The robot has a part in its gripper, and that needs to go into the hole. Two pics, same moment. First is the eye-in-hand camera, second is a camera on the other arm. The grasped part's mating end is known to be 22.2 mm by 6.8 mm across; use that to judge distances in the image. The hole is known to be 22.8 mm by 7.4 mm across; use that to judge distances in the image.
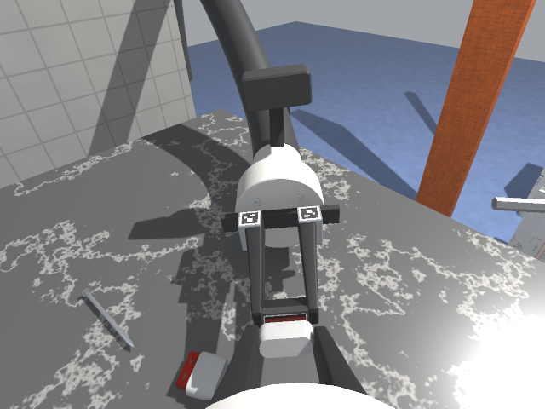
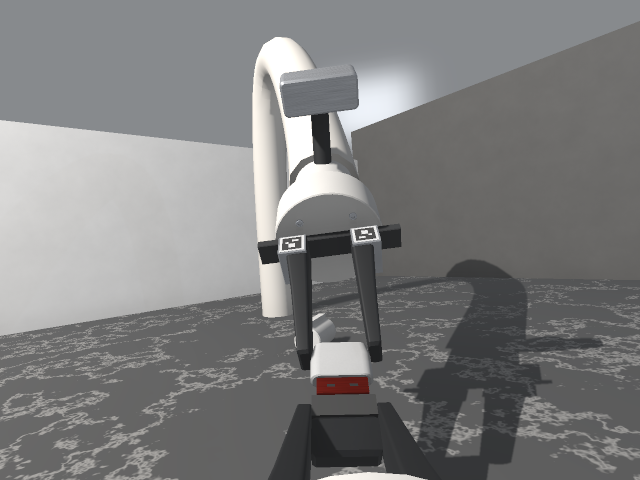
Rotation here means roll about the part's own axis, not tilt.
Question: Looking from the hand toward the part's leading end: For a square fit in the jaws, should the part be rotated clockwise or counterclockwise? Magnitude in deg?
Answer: Clockwise, 6.1°

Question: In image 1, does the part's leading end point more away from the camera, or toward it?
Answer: Away
